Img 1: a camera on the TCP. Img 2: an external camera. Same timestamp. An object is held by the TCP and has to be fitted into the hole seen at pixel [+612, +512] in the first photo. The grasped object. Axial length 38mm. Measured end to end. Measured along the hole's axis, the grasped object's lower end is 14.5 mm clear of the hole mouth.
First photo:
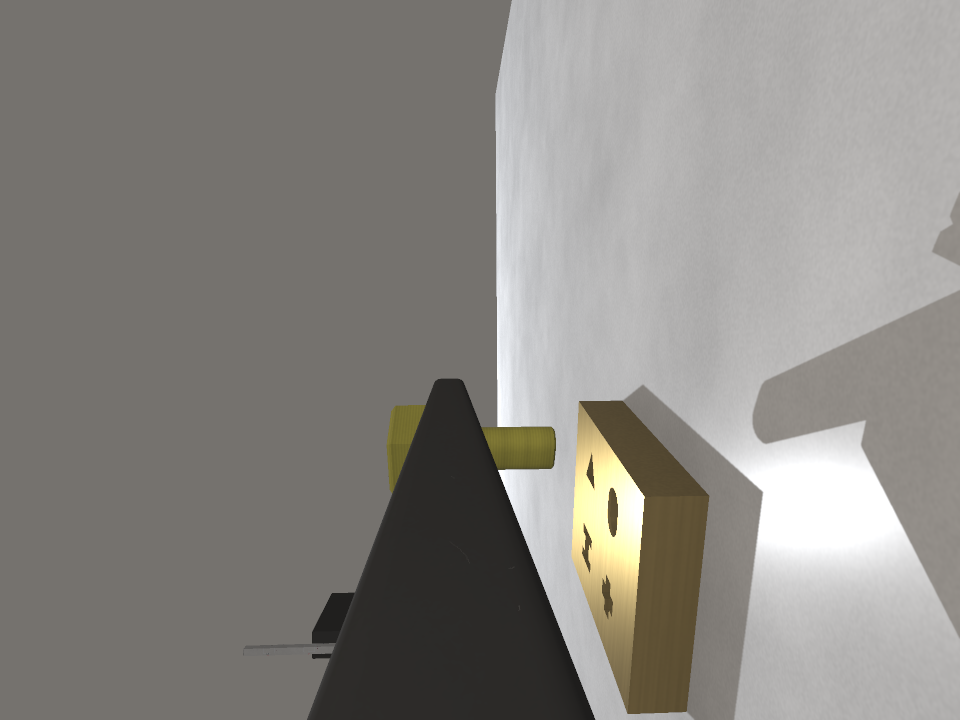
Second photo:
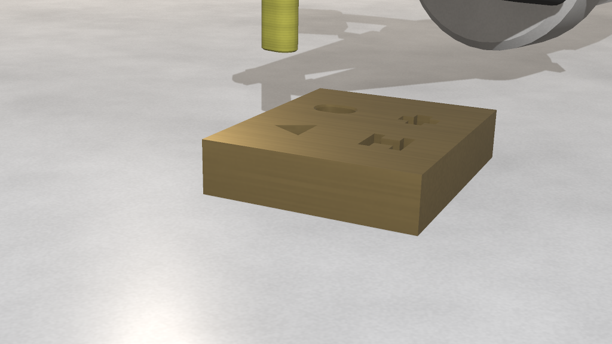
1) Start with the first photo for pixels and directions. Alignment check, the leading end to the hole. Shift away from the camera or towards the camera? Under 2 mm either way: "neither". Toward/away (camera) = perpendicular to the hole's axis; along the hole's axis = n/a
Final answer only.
away
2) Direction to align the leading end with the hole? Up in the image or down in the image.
down
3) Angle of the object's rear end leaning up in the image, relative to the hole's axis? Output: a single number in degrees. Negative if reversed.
0
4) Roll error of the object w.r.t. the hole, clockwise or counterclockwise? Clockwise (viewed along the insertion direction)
clockwise
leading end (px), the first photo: [553, 447]
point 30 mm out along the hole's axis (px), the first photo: [487, 514]
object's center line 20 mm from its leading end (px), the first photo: [468, 448]
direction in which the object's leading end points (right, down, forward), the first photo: [1.00, -0.01, 0.05]
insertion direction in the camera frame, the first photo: [1.00, -0.01, 0.05]
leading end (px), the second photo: [279, 49]
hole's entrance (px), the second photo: [335, 108]
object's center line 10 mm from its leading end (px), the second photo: [279, 11]
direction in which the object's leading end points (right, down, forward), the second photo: [-0.02, 0.95, 0.31]
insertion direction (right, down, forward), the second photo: [-0.02, 0.95, 0.31]
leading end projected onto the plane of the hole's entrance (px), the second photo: [279, 103]
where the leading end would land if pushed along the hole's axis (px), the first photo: [614, 446]
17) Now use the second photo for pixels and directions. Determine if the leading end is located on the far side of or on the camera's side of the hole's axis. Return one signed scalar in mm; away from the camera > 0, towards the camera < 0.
4.9
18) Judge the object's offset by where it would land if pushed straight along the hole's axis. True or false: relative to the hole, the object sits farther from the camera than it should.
True
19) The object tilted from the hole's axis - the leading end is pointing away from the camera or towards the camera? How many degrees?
0°
